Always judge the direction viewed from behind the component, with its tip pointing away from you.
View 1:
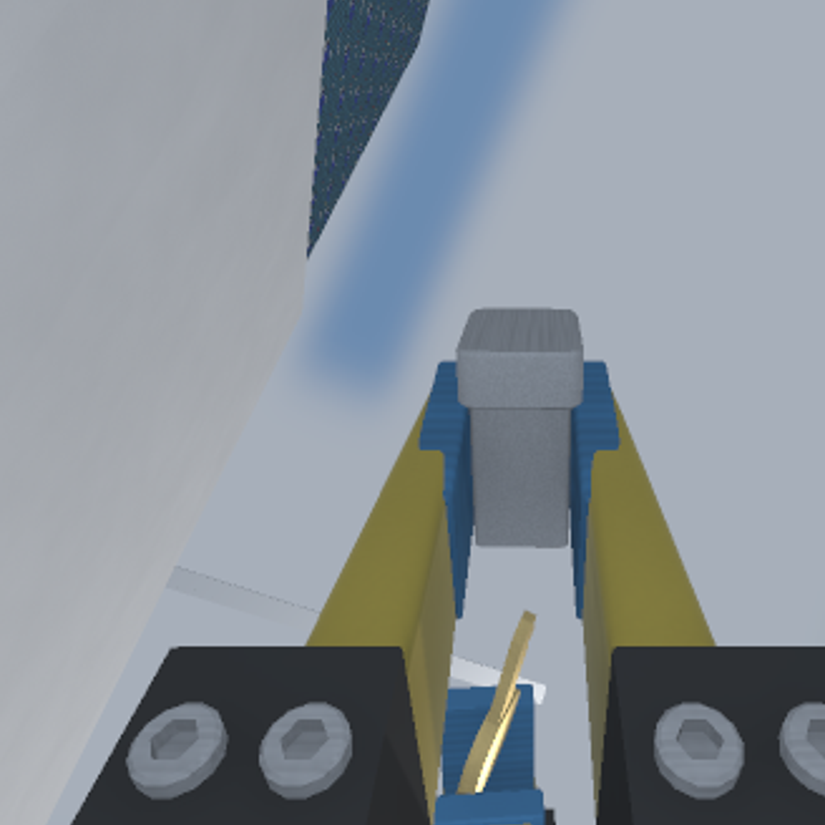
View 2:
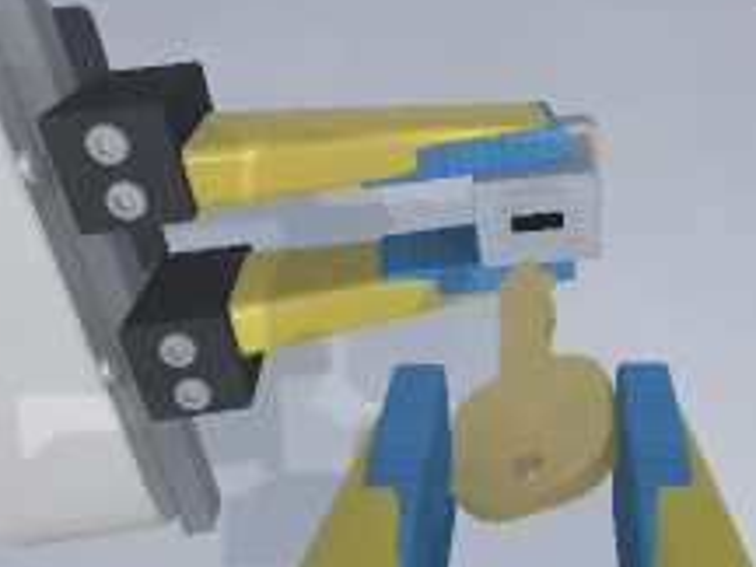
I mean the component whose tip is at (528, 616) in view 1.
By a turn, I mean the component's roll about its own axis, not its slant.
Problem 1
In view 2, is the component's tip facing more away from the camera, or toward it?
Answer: away
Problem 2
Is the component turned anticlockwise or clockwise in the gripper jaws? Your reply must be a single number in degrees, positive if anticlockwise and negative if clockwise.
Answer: 24
